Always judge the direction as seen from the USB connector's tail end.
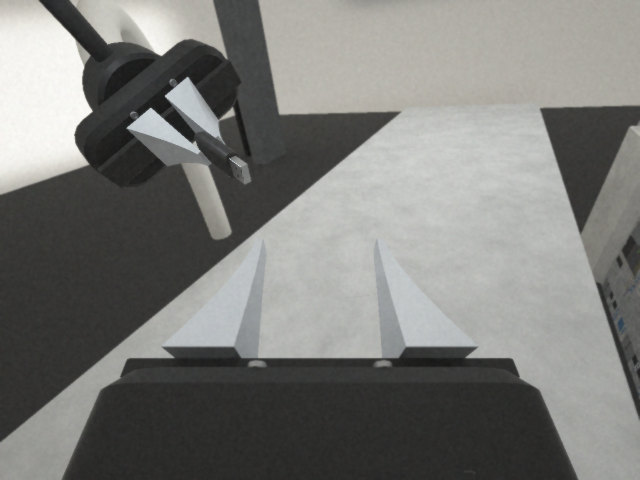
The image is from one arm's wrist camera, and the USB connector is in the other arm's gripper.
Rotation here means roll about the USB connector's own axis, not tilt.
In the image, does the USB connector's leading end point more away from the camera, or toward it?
Toward

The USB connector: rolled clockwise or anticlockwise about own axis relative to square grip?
Anticlockwise
